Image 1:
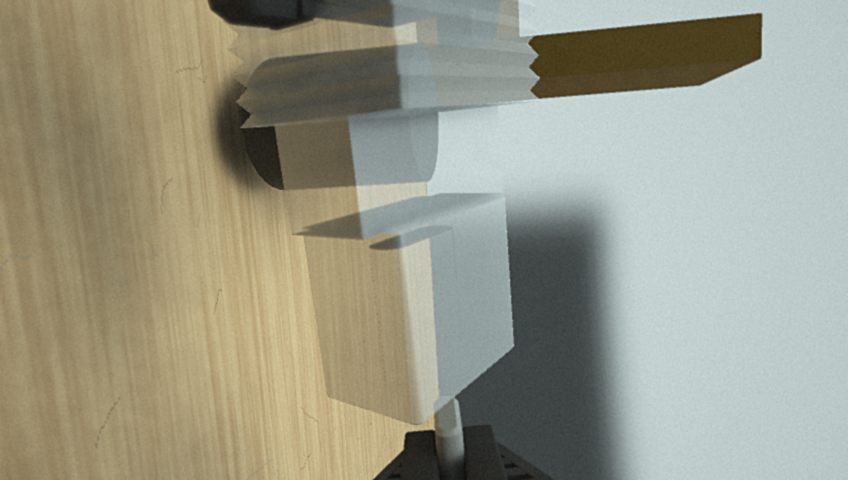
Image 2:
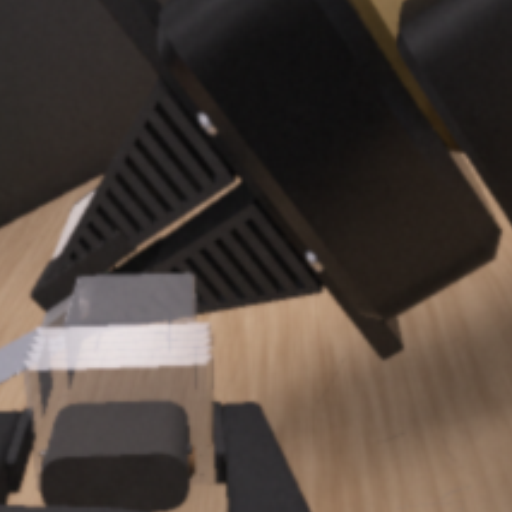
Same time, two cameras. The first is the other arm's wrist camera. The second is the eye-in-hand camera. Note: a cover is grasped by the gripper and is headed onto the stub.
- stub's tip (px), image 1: (446, 411)
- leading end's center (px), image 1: (426, 370)
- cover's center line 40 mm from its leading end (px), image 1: (392, 33)
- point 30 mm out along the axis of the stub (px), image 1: (430, 238)
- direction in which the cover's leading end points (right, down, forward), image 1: [0.09, 0.97, 0.22]
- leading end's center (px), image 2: (138, 308)
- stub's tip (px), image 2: (65, 320)
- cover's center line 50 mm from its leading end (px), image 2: (119, 455)
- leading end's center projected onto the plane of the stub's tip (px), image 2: (142, 274)
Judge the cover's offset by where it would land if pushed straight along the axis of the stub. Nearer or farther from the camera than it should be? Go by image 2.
nearer
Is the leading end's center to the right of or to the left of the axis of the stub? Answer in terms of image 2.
right
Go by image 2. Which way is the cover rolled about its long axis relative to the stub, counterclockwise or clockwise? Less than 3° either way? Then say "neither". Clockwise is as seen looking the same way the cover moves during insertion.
clockwise
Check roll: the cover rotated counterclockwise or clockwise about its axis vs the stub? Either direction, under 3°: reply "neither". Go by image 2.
clockwise
